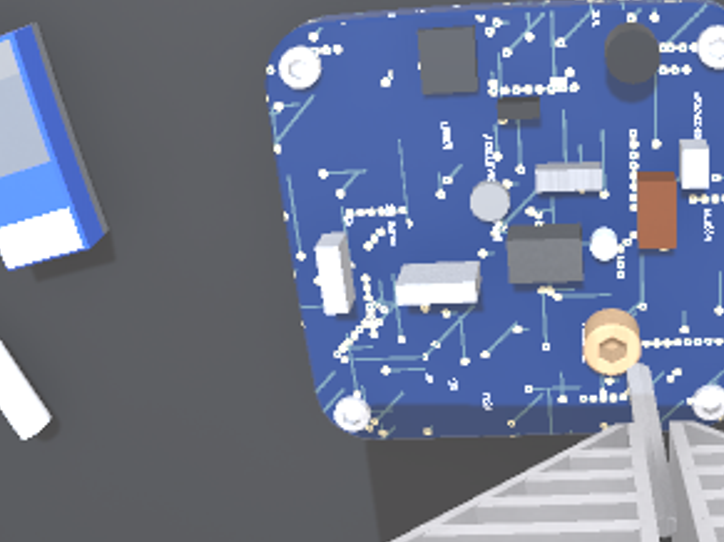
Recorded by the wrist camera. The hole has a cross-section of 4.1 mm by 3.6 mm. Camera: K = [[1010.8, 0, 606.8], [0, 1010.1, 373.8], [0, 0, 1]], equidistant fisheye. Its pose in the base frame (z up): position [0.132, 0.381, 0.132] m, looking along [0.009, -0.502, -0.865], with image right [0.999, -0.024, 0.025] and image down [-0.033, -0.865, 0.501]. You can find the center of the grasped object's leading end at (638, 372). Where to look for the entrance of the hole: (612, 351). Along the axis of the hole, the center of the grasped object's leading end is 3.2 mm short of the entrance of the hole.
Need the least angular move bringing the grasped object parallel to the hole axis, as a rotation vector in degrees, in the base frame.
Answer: [-2, -2, 0]

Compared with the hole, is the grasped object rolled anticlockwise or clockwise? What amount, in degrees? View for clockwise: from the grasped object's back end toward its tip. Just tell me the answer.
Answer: 0 degrees

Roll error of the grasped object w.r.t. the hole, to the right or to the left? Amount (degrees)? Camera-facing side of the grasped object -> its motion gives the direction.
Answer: 0 degrees

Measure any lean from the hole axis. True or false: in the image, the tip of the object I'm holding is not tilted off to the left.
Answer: False

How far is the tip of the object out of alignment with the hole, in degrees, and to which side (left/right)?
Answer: 2 degrees, left

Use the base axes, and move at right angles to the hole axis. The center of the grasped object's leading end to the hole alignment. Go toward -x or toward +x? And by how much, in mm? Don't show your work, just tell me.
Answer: 3 mm -x

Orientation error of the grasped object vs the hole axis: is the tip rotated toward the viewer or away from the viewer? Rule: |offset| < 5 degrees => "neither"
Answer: neither

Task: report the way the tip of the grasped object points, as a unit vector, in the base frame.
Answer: [-0.04, 0.04, -1.00]

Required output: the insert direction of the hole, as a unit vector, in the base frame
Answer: [0.00, 0.00, -1.00]

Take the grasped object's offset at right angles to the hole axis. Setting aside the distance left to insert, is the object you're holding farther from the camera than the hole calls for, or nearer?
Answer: Farther

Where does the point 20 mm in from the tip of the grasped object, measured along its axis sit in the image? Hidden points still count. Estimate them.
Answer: (653, 462)

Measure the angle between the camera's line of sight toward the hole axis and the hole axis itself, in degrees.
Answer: 29

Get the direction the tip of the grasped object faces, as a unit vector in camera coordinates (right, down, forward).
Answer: [-0.07, -0.53, 0.84]

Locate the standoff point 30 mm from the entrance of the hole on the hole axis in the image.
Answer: (620, 481)

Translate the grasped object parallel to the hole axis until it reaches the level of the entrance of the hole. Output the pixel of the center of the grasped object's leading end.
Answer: (636, 360)
